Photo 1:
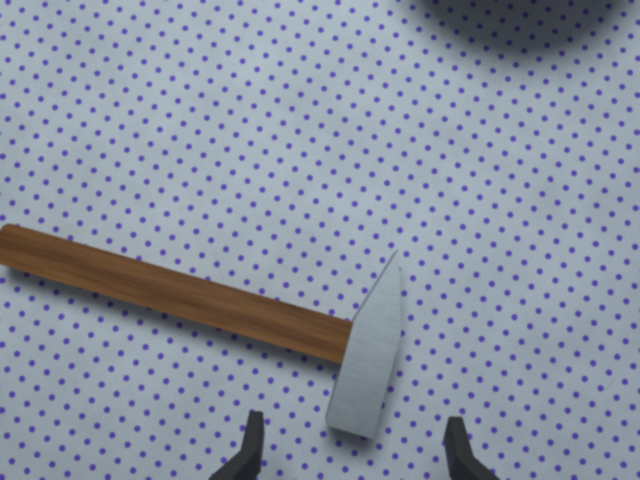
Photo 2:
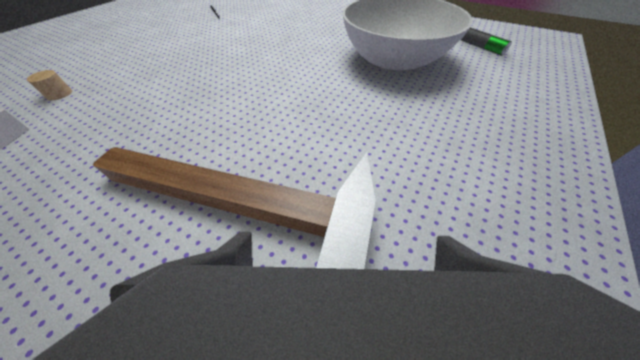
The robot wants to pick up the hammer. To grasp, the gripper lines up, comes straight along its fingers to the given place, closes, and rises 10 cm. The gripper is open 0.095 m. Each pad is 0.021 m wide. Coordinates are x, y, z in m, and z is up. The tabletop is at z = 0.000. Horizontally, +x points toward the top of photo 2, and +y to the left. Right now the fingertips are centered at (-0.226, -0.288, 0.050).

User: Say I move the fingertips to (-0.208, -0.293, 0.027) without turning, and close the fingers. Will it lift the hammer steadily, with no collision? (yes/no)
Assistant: no

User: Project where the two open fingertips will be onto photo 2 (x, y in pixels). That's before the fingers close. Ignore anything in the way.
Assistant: (273, 235) and (419, 238)

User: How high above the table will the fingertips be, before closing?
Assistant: 0.027 m

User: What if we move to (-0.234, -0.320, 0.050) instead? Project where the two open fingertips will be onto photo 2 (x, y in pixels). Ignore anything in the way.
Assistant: (312, 265) and (504, 270)

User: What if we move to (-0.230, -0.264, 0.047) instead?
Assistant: (206, 261) and (387, 265)

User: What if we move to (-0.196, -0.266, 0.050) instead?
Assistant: (224, 203) and (382, 205)

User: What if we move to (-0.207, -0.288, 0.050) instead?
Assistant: (258, 218) and (424, 221)

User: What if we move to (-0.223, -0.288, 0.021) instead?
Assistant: (264, 263) and (417, 266)

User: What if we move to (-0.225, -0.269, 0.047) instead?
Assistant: (219, 250) and (396, 254)
